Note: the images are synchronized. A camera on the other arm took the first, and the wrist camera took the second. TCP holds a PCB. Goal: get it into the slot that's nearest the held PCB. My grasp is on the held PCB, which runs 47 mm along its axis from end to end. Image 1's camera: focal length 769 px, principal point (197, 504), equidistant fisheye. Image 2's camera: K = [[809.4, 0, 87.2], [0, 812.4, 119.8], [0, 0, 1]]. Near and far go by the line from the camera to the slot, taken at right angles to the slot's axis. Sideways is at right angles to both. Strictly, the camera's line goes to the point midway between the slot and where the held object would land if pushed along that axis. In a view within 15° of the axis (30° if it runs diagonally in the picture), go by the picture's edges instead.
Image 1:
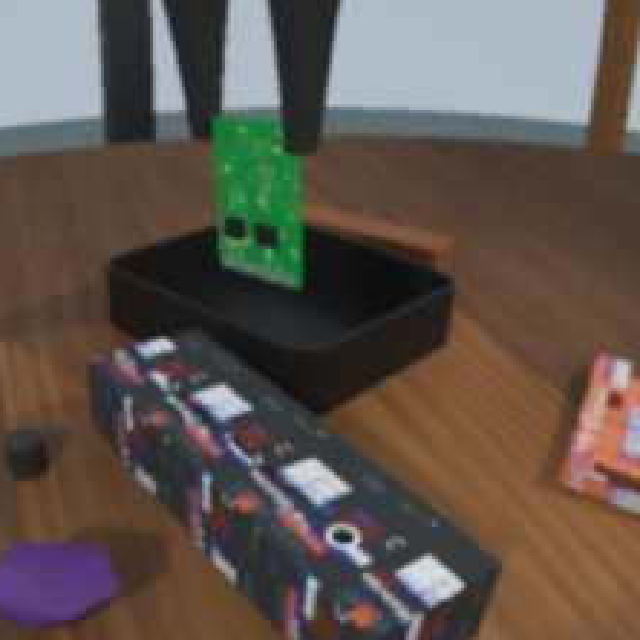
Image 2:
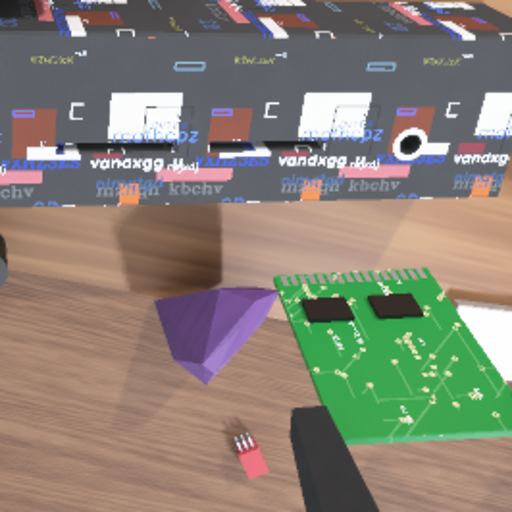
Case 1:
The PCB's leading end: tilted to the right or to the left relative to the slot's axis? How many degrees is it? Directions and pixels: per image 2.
5° right

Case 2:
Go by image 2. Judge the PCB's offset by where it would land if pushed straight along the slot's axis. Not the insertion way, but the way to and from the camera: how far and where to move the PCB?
3.1 mm farther from the camera

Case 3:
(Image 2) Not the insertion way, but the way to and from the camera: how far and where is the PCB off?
3.1 mm too close to the camera

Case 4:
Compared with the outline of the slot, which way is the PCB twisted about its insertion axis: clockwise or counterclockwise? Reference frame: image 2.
It's twisted counterclockwise.

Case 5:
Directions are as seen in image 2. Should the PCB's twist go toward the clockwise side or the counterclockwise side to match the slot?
clockwise

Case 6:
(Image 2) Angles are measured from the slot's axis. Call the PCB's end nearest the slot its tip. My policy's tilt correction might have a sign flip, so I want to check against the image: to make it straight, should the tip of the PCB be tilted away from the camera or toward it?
The tip should be tilted toward the camera.

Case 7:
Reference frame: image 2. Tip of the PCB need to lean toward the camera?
Yes

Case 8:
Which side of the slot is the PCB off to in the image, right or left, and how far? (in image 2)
Left, 2.3 mm

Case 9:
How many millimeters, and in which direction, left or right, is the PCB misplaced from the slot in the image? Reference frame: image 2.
2.3 mm, left
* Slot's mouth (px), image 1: (257, 460)
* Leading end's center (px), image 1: (259, 276)
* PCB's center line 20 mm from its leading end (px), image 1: (257, 210)
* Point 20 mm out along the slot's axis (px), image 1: (259, 410)
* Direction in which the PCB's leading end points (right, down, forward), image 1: [0.07, 0.83, 0.55]
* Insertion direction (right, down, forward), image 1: [0.01, 0.77, 0.63]
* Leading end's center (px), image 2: (349, 274)
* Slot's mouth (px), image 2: (267, 146)
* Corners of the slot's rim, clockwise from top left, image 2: (210, 142), (325, 141), (323, 149), (209, 151)
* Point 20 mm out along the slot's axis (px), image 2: (292, 179)
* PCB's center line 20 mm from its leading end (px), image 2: (381, 333)
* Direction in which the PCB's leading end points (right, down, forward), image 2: [-0.02, -0.42, 0.91]
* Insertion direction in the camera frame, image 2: [-0.14, -0.42, 0.90]
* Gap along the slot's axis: 64.5 mm
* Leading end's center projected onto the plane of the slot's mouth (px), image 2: (256, 143)
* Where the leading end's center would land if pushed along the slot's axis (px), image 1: (253, 454)
